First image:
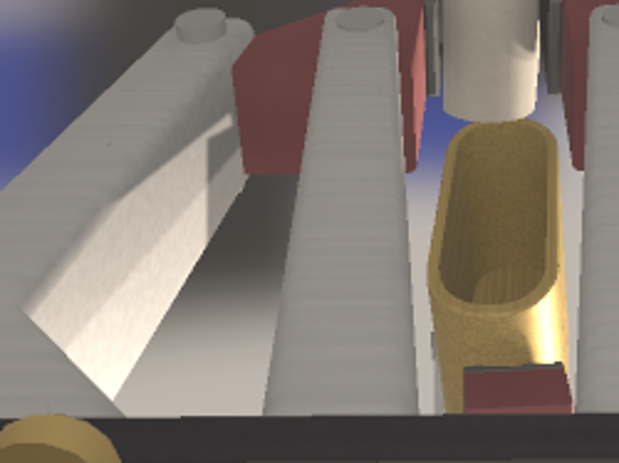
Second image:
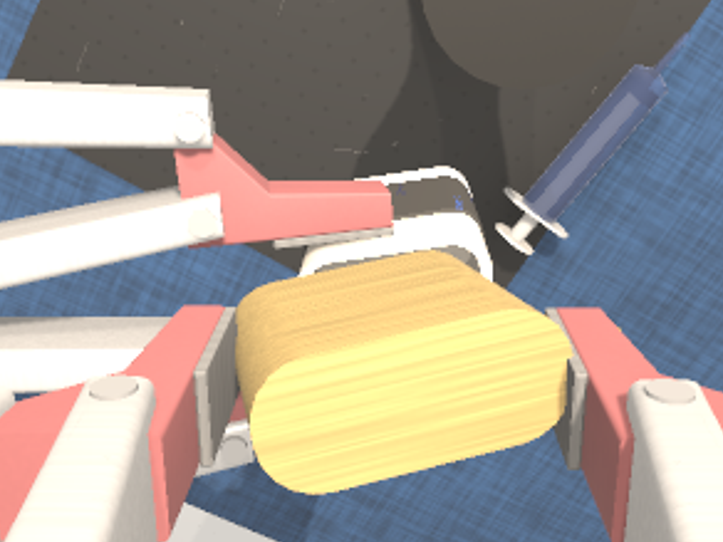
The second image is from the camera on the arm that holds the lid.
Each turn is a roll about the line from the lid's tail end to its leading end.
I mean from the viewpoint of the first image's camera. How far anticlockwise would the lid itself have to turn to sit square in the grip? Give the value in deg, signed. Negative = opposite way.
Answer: 9
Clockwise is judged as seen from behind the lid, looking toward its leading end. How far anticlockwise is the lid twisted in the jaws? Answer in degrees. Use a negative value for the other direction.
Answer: 9
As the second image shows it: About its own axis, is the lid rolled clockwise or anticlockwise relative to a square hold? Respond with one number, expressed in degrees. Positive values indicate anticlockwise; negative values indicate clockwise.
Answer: 9
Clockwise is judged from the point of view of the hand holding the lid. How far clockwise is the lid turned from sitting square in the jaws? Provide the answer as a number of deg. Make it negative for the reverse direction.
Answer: -9
